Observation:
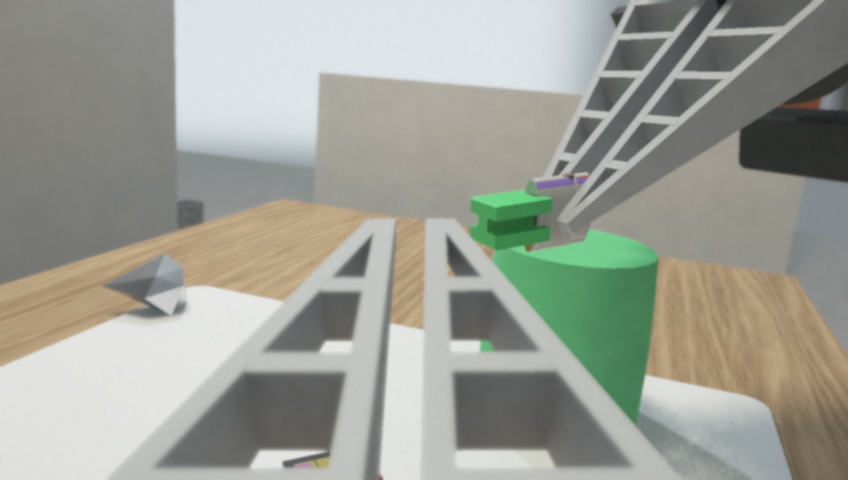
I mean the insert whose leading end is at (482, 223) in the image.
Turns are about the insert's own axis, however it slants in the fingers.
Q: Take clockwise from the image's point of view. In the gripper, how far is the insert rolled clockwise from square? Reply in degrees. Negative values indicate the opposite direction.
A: 2
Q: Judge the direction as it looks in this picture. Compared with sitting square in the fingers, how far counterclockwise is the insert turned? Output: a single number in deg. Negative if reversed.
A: -2
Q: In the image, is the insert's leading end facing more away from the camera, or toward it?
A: toward
